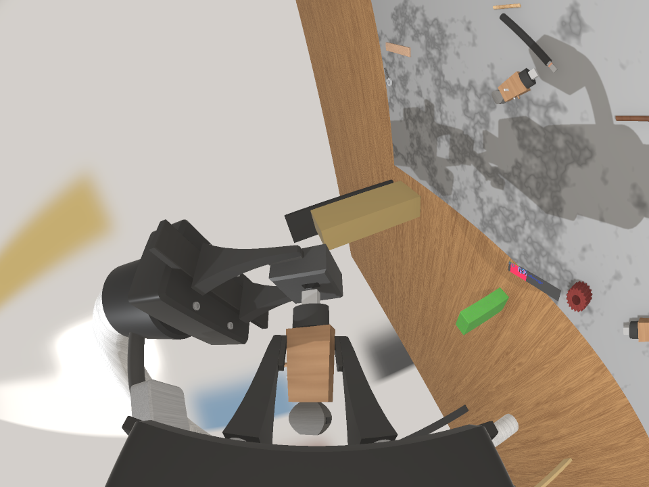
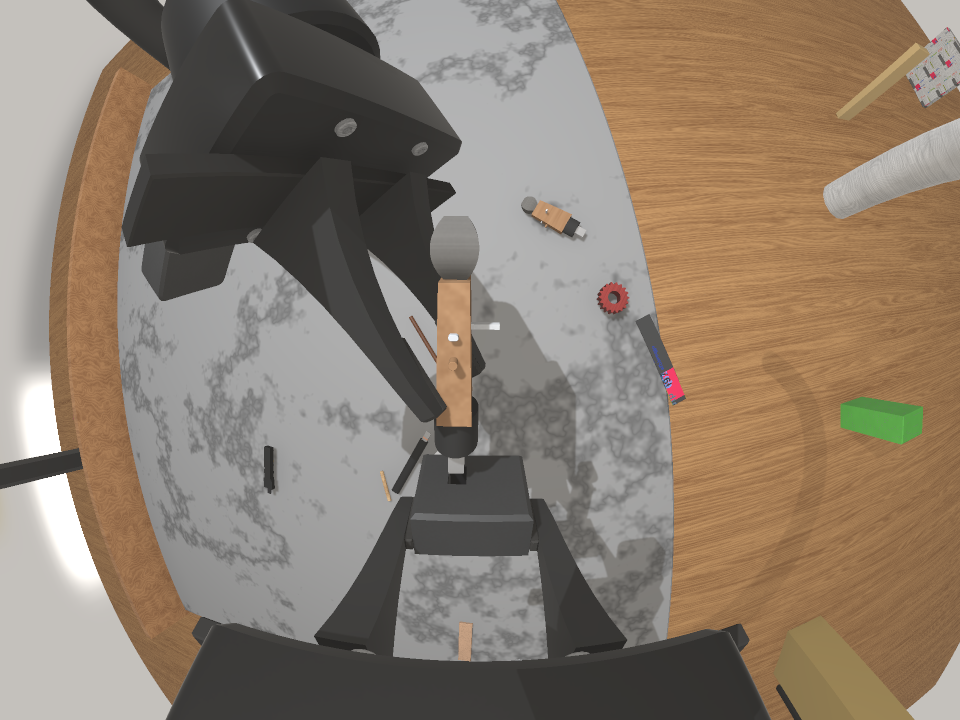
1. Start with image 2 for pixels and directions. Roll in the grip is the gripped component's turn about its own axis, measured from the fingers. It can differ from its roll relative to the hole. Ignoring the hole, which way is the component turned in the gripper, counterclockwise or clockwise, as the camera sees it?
It's turned counterclockwise in the gripper.
